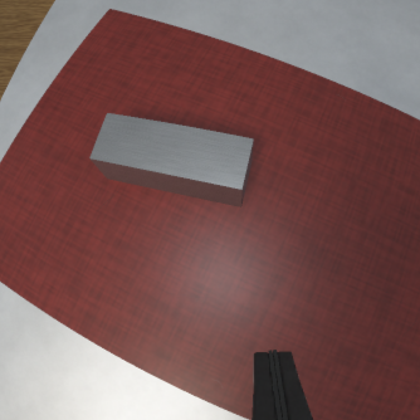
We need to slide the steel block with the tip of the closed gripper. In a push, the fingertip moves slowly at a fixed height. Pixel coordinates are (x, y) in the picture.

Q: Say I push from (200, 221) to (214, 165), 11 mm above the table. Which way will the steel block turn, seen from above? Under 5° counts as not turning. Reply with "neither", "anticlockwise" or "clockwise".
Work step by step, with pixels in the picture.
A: In the picture, it goes mostly up.
The center of mass is at (173, 159). Projected to the push's height, it's at (175, 165).
The push's line passes right of the center of mass.
Pushing up, right of the center of mass, turns it counterclockwise.
Answer: anticlockwise
